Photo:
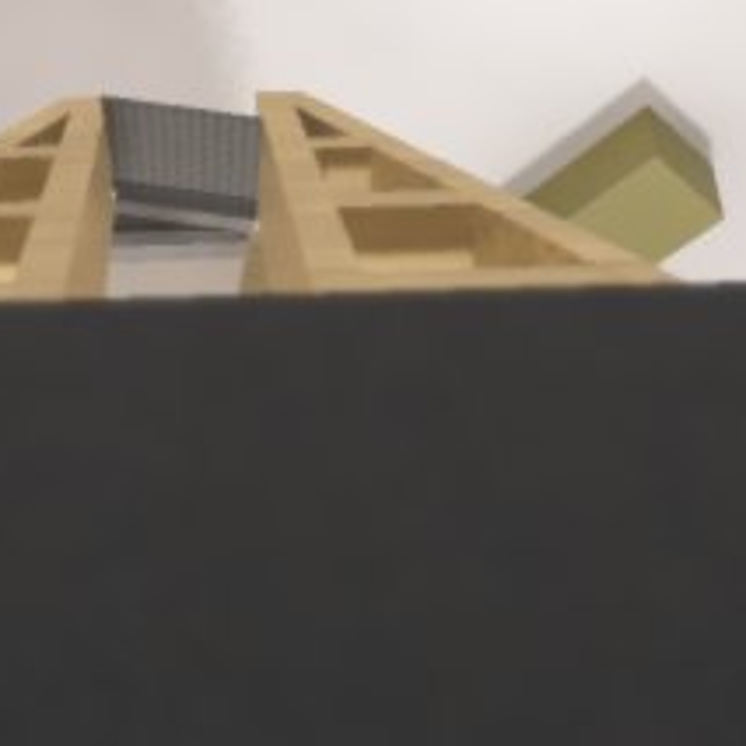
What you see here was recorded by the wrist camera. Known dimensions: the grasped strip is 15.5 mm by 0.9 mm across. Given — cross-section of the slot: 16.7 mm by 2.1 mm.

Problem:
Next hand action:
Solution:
Twist the grasped strip 11 degrees anticlockwise, as seen from its tail end. Shift the grasped strip 0.0034 m to the left. Then slide it straight in.

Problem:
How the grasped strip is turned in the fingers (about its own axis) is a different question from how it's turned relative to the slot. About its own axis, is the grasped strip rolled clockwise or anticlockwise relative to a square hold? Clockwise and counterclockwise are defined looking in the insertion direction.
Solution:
clockwise
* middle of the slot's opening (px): (155, 221)
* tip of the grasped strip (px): (186, 219)
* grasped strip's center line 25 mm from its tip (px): (183, 129)
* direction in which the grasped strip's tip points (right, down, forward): [0.03, 0.39, 0.92]
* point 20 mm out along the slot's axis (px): (144, 149)
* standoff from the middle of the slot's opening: 0.0004 m
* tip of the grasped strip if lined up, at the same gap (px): (155, 219)
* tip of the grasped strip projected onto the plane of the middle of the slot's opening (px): (186, 220)
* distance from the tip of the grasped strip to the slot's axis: 0.0034 m
